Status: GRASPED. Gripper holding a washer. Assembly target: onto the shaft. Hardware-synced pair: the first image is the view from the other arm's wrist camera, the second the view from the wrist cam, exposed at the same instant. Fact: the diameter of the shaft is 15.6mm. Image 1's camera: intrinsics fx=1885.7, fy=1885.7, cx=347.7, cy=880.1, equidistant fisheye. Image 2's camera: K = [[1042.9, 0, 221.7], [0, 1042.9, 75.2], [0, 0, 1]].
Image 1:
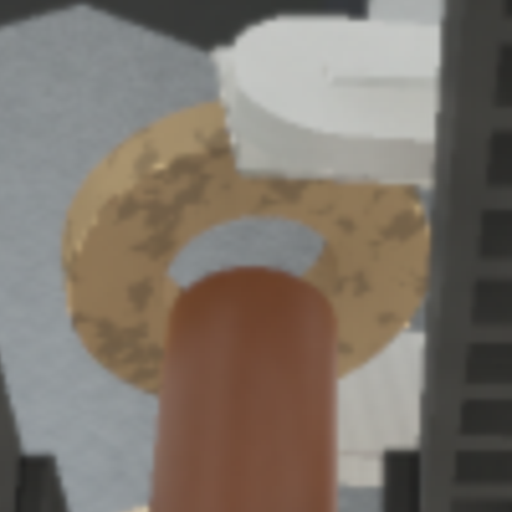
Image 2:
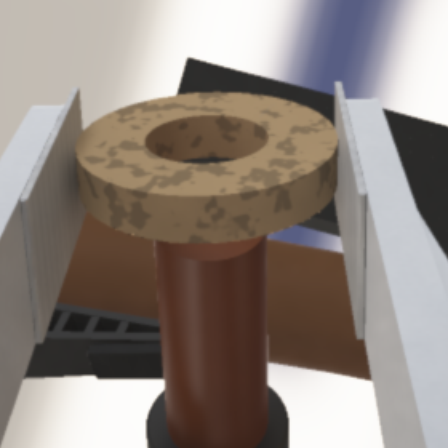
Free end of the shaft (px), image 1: (252, 331)
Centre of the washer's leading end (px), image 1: (251, 282)
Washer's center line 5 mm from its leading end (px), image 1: (244, 247)
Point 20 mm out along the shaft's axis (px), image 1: (259, 196)
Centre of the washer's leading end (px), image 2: (208, 182)
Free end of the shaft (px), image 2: (209, 223)
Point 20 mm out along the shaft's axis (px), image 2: (205, 97)
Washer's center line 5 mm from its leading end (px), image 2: (207, 147)
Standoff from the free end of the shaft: 6.7 mm
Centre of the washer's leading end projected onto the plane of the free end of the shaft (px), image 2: (209, 222)
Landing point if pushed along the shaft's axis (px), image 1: (249, 330)

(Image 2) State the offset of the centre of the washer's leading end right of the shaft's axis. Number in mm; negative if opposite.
0.0

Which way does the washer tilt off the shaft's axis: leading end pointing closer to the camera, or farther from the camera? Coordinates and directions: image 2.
Closer
